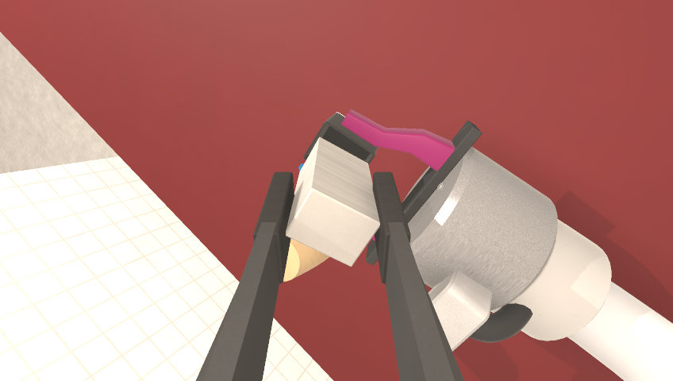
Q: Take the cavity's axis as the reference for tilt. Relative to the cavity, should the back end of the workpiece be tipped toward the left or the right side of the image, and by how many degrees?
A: Toward the left side, 11 degrees

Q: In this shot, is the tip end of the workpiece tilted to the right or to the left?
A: It's tilted to the left.

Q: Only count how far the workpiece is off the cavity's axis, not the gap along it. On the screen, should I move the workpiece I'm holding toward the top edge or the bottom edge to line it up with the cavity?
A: top

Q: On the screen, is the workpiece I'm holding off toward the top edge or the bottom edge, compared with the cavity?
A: bottom

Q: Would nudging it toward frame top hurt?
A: No

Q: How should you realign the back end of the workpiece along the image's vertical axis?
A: Tilt it up

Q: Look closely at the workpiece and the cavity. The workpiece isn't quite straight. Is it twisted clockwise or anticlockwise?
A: anticlockwise

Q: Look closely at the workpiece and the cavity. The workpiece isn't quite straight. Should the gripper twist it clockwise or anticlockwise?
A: clockwise

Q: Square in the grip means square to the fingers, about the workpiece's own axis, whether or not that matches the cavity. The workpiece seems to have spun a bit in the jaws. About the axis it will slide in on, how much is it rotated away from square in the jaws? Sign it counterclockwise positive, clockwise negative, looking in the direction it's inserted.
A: -30°

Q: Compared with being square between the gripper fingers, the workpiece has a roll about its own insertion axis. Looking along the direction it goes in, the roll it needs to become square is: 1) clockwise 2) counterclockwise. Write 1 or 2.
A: 2

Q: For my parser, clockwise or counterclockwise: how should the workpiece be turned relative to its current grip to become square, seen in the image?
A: counterclockwise
